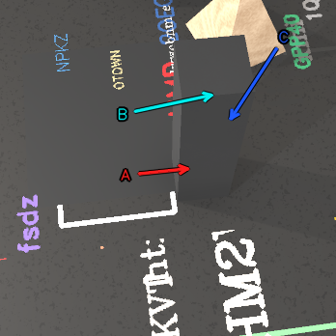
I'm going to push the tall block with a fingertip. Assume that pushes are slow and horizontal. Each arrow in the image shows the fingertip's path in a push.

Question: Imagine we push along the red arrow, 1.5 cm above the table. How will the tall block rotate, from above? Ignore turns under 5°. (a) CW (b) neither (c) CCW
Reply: b

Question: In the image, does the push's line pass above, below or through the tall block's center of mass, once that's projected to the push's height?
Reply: Through it

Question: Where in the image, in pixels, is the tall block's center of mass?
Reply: (205, 131)

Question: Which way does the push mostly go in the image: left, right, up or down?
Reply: right

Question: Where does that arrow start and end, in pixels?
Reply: From (139, 173) to (187, 168)
